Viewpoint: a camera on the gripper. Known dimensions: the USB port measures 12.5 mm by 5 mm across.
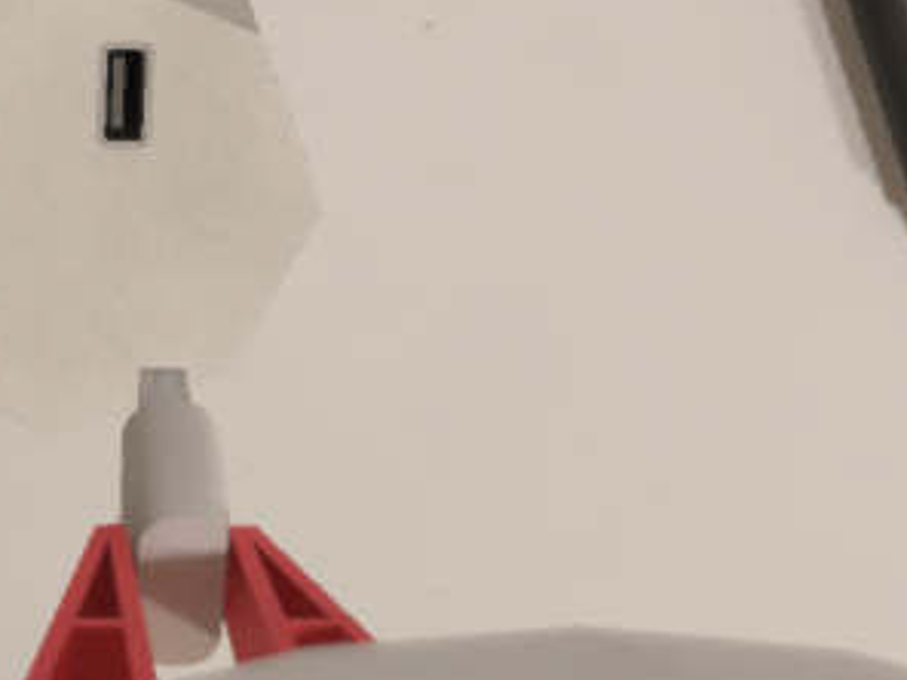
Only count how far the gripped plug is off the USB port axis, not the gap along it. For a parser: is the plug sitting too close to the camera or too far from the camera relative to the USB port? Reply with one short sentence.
It is too far from the camera.

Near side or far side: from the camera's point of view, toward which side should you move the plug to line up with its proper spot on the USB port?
Near side

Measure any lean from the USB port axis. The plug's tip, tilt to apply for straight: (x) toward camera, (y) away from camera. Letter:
x

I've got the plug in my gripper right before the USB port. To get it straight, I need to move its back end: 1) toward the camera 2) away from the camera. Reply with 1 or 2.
2
